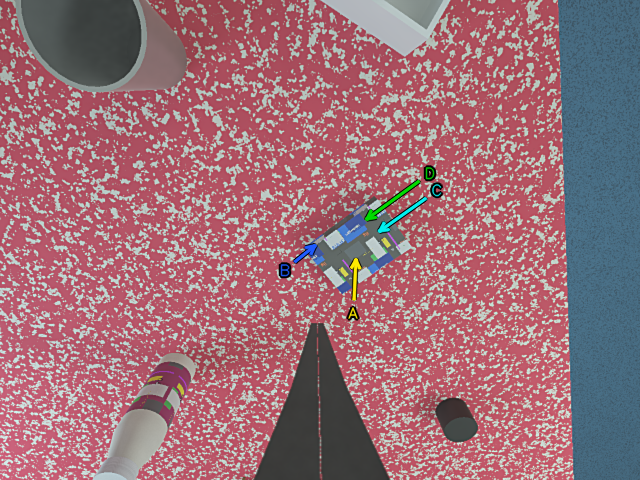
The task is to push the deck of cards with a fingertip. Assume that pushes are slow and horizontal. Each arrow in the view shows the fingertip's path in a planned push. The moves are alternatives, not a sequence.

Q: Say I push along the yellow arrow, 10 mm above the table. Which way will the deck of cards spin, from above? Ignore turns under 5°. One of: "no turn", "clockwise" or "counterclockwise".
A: clockwise

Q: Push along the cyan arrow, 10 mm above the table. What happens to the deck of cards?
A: It slides along with almost no turn.
